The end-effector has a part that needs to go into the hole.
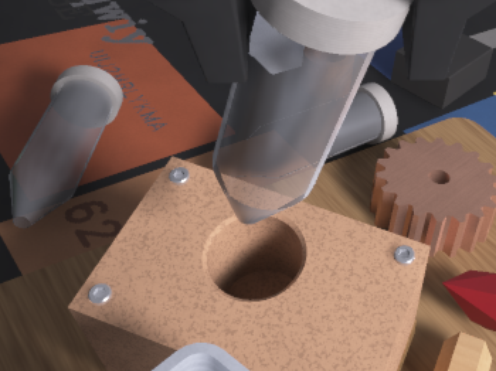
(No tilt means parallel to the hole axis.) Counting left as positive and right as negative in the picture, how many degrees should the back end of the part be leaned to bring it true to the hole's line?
15°
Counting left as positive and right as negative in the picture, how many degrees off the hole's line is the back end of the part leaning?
-15°
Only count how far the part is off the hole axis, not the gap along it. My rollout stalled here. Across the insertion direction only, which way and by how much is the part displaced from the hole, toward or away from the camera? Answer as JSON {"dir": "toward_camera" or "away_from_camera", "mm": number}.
{"dir": "toward_camera", "mm": 5.9}
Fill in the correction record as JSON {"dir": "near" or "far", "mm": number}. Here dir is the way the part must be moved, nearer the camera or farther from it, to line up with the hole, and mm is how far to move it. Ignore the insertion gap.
{"dir": "far", "mm": 5.9}
